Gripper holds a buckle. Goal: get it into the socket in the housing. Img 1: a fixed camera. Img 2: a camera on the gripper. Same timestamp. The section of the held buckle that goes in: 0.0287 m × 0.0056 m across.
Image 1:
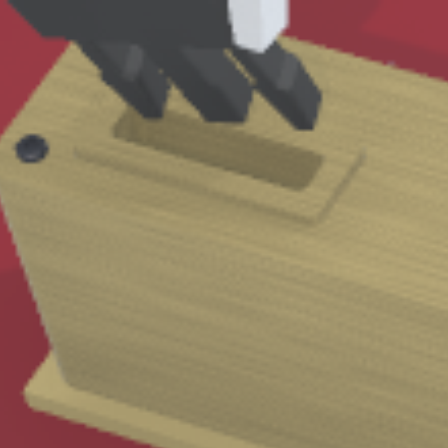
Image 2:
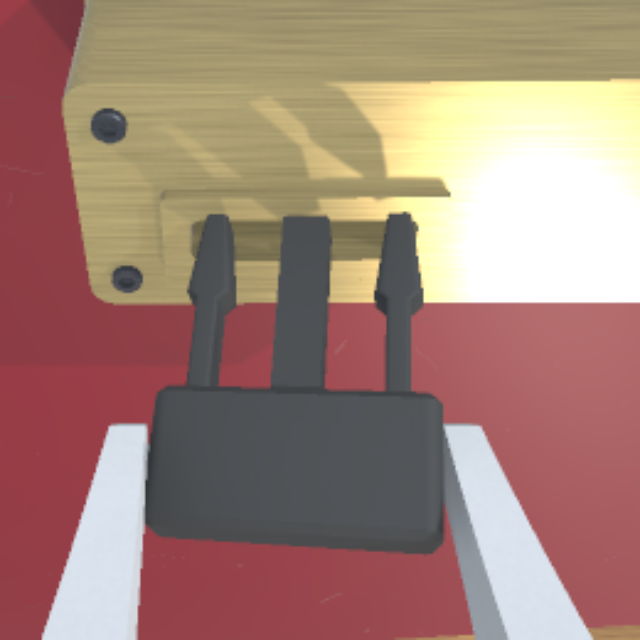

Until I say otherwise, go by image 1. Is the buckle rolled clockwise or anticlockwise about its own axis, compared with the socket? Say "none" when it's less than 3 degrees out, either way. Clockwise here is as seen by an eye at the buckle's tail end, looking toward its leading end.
anticlockwise

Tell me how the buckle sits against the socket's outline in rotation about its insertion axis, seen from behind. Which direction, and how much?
Counterclockwise, 9 degrees

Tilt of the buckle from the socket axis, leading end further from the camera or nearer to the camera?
further

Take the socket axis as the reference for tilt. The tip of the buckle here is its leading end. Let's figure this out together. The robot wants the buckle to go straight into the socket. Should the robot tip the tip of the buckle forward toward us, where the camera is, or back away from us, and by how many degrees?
Forward toward us, 11 degrees.

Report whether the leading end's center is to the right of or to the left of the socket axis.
right

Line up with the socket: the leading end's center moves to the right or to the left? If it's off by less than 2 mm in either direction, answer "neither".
left

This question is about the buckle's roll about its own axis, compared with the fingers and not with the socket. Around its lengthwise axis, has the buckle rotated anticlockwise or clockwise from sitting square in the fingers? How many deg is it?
anticlockwise, 10 degrees

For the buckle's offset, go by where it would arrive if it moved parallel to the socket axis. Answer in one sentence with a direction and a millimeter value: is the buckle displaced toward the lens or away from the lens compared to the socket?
It is displaced 3.7 mm away from the lens.

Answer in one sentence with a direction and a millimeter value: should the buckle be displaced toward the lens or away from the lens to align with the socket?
It should be displaced 3.7 mm toward the lens.

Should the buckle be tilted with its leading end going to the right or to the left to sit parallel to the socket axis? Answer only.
left

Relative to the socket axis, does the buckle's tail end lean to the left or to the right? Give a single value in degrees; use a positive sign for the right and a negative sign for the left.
-16
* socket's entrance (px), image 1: [217, 145]
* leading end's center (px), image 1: [232, 106]
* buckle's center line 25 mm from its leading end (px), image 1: [150, 13]
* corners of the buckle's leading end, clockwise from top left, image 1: [153, 82], [323, 93], [313, 131], [142, 119]
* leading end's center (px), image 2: [308, 225]
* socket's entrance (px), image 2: [303, 240]
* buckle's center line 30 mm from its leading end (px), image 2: [294, 452]
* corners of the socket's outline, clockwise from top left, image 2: [189, 220], [420, 219], [412, 260], [191, 260]
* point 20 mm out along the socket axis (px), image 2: [313, 352]
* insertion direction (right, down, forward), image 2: [0.01, -0.71, 0.71]
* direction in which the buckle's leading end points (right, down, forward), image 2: [0.10, -0.89, 0.44]
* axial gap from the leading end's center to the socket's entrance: 2.7 mm
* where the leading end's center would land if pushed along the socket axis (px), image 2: [306, 211]
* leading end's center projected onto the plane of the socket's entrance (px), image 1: [236, 120]

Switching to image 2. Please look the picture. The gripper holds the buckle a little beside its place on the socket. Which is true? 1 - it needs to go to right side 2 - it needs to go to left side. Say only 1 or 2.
2

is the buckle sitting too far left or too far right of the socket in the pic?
too far right

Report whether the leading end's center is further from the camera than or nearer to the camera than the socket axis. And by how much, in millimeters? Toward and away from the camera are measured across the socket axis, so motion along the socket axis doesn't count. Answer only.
nearer, 4.9 mm

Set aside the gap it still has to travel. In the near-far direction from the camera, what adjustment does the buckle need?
Move it farther from the camera.
